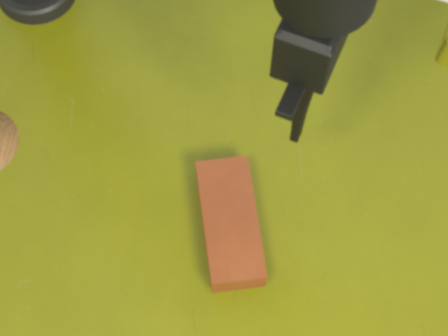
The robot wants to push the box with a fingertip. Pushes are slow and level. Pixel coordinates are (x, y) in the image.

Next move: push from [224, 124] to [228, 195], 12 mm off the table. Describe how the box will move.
It slides along with almost no turn.

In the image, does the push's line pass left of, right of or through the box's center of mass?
Through it

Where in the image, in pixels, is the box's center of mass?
[229, 223]

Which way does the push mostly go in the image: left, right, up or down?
down
